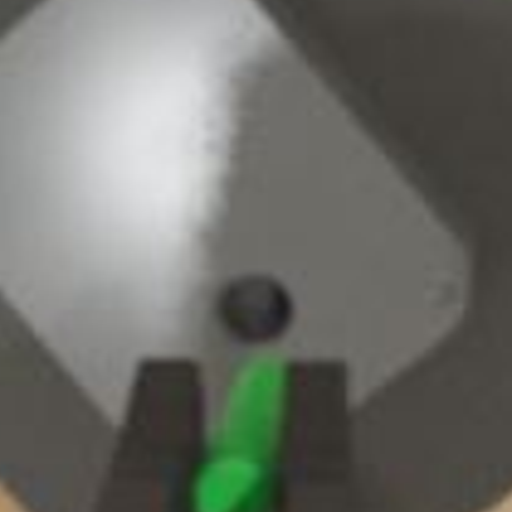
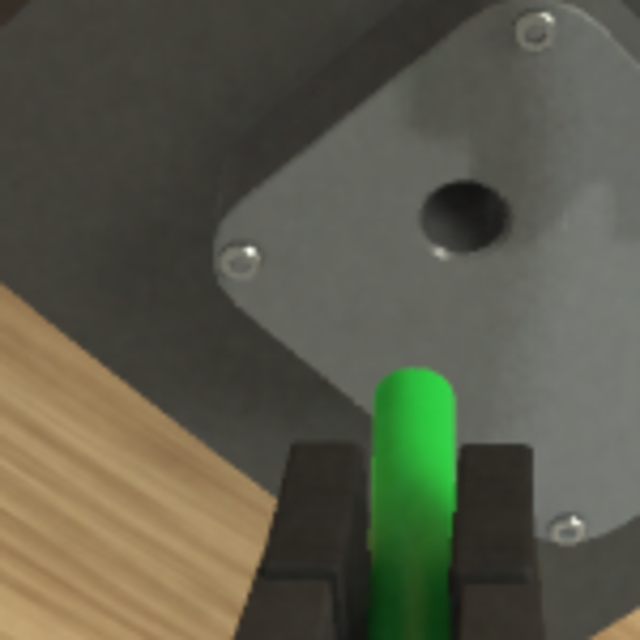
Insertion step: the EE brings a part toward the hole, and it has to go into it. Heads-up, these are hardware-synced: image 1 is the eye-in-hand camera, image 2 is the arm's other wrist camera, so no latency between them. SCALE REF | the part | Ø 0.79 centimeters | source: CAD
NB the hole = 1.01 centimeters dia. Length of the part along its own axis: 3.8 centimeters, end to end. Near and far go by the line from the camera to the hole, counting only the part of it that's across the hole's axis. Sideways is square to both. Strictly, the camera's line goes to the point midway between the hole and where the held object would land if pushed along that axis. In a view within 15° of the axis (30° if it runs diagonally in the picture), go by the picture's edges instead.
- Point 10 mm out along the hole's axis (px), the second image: (468, 272)
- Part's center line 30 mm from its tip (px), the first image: (242, 473)
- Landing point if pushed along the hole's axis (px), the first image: (304, 314)
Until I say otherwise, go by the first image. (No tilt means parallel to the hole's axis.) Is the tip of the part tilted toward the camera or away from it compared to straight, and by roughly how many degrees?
Away from the camera, 3°
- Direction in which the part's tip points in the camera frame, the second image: [-0.07, -0.48, 0.87]
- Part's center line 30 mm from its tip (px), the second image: (413, 619)
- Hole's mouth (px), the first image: (256, 310)
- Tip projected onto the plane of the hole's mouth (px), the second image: (405, 221)
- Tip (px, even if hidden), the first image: (273, 386)
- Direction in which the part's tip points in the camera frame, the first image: [0.03, -0.02, 1.00]
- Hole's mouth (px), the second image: (463, 221)
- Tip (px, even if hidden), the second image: (413, 392)
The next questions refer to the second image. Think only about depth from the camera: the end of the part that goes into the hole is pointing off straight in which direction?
Toward the camera
